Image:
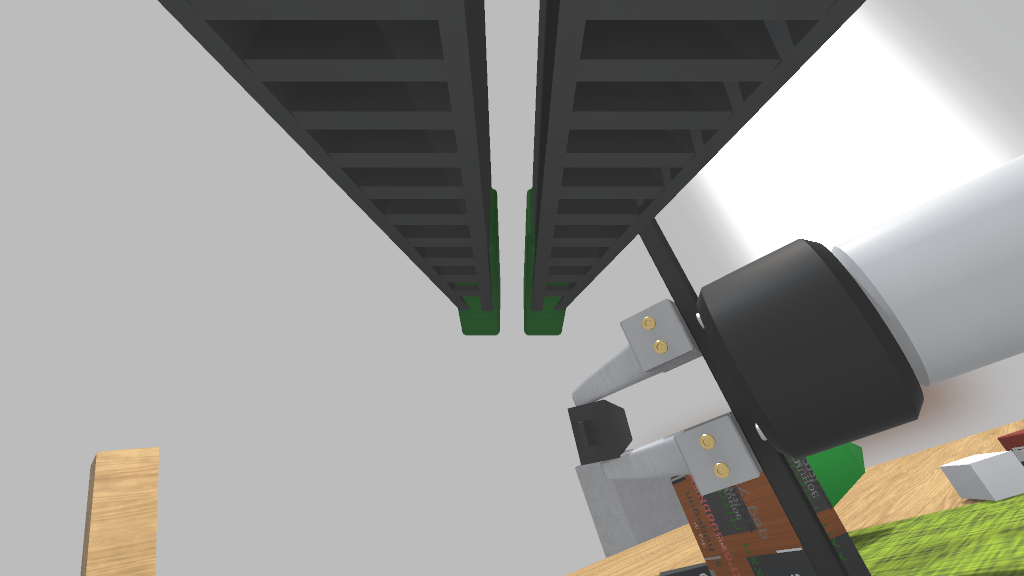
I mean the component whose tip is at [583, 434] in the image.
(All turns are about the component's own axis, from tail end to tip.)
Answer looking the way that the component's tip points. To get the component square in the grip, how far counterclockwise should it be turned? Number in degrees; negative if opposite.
-9

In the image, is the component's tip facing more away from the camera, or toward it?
Toward
